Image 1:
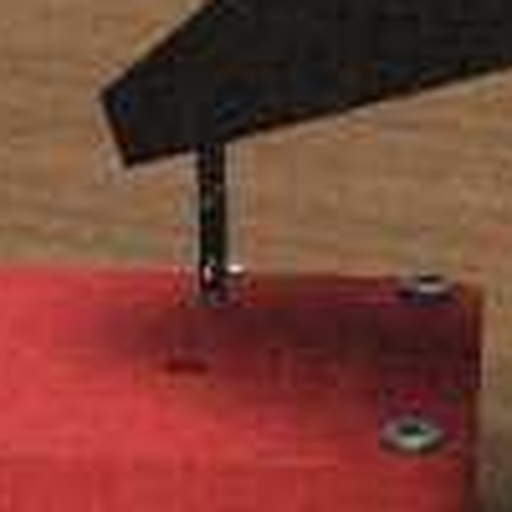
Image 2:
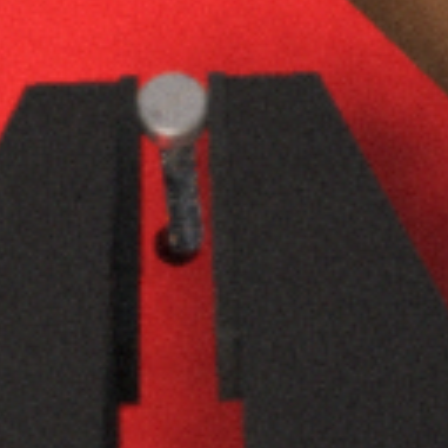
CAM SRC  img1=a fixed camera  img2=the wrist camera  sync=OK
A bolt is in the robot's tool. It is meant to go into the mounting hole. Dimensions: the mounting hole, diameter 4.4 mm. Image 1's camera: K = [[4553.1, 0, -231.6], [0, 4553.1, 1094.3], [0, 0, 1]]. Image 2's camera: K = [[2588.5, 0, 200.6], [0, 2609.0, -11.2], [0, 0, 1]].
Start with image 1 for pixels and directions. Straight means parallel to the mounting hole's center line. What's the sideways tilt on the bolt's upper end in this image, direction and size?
Left, 2.3°

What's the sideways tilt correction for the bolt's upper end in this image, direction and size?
Right, 2.3°

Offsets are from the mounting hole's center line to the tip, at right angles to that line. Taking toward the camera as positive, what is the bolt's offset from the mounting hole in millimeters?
1.2 mm

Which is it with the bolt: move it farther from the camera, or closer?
Move it farther from the camera, 1.2 mm.

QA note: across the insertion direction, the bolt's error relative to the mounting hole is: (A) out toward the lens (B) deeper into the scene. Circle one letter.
A

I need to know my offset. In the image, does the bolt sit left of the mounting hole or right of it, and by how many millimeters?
Right of it, 2.6 mm

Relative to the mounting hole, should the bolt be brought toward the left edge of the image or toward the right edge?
It should be brought toward the left edge.

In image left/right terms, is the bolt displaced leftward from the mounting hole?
No
